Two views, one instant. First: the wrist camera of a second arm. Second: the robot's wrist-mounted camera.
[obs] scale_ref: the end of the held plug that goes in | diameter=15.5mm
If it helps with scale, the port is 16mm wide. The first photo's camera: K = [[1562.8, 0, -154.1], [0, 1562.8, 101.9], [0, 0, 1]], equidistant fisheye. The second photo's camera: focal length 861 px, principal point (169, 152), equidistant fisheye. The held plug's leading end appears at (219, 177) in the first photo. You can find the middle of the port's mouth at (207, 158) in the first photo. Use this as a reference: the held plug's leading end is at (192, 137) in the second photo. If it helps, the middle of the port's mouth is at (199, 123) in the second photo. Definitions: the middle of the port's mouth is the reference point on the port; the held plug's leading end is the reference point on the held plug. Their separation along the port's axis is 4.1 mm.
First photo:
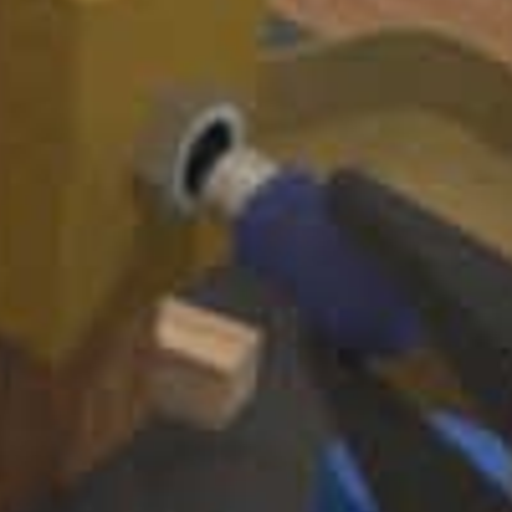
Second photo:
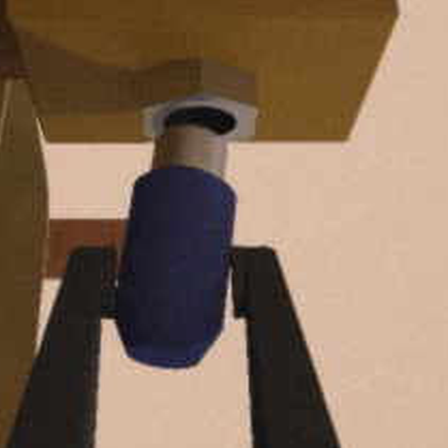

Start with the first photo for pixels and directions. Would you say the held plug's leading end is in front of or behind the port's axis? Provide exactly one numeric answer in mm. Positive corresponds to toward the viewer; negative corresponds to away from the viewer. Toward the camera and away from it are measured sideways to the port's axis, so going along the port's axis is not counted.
0.2
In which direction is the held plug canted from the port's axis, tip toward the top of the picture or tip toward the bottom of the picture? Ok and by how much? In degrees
10° up
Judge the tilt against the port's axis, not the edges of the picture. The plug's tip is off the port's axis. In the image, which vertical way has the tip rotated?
Up
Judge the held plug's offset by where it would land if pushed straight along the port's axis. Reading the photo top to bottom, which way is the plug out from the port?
Toward the bottom
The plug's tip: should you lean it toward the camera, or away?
toward
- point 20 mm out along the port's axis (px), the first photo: (293, 198)
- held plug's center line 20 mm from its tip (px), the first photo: (295, 234)
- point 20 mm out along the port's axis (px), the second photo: (201, 209)
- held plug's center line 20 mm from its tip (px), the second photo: (181, 220)
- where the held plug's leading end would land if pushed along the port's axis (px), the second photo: (192, 120)
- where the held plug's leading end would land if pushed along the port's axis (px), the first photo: (202, 168)
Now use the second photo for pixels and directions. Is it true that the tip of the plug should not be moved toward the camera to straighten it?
No
